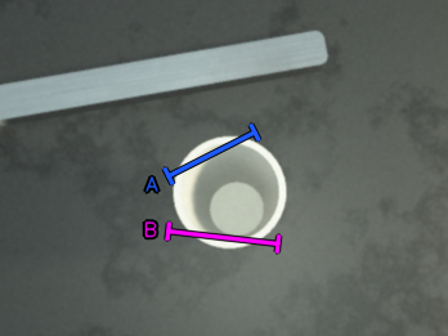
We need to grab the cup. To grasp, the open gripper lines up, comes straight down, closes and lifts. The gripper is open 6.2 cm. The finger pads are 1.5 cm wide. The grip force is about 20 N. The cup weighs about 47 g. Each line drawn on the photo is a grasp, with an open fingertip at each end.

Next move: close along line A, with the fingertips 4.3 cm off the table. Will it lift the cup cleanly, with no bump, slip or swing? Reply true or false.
false
